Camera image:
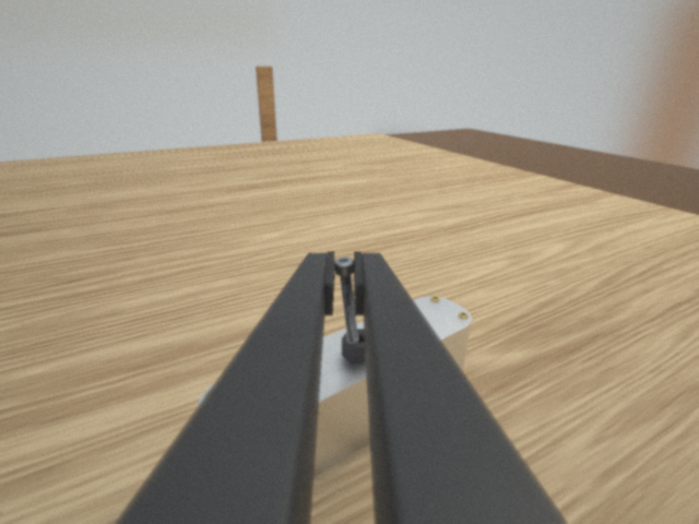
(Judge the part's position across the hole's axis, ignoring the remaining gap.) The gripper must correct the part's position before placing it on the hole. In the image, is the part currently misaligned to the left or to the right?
To the left

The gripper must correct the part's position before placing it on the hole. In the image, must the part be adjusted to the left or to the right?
To the right

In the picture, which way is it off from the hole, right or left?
left

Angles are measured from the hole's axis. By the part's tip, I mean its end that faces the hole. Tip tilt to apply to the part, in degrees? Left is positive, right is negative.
+6°

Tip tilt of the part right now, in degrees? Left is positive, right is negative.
-6°

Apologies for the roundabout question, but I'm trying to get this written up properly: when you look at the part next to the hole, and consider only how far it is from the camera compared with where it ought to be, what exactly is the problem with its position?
It's too close to the camera

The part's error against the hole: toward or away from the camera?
Toward

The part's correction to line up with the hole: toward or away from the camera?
Away
